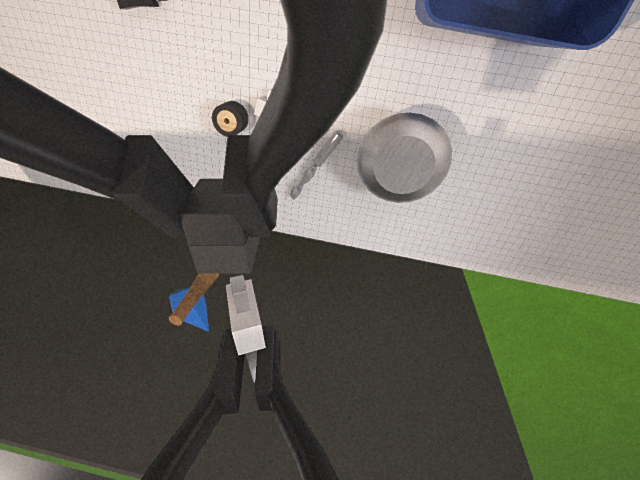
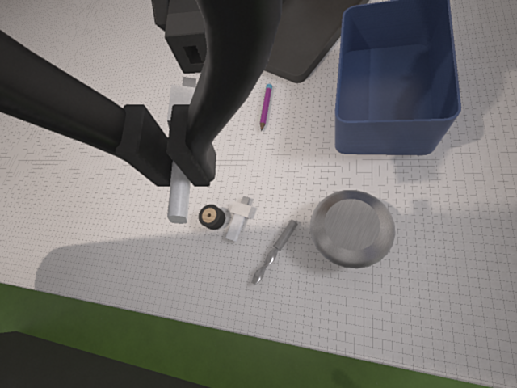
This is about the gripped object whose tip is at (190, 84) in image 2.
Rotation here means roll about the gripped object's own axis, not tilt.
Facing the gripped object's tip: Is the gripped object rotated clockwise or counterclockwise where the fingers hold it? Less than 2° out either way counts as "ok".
counterclockwise
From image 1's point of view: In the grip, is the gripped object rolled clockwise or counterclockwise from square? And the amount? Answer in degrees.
counterclockwise, 13°
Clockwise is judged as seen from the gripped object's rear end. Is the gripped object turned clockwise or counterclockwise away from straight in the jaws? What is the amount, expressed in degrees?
clockwise, 13°
